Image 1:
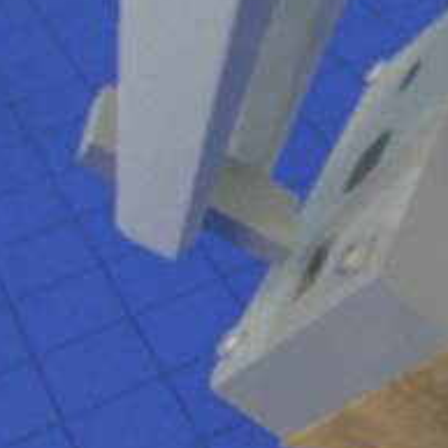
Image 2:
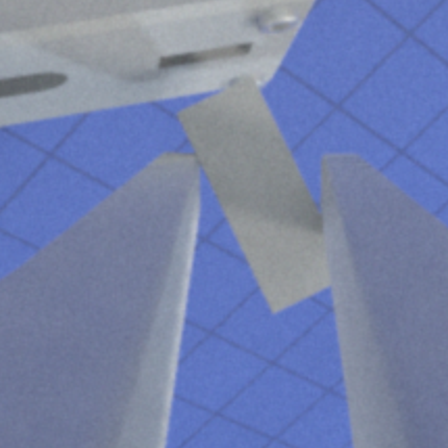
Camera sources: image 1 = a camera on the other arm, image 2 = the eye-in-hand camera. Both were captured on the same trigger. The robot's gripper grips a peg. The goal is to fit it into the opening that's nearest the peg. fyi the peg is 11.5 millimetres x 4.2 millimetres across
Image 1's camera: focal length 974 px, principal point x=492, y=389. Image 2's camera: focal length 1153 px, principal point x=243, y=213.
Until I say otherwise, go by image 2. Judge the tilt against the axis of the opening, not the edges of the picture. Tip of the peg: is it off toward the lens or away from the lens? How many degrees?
Toward the lens, 2°

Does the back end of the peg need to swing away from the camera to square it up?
No

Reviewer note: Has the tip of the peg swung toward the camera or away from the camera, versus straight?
The tip has swung 2° toward the camera.

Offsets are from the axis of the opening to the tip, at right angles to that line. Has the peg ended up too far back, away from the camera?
No

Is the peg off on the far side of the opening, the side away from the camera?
No

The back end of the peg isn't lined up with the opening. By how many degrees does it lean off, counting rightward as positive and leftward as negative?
+14°

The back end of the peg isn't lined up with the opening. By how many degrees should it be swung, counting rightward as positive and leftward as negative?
-14°
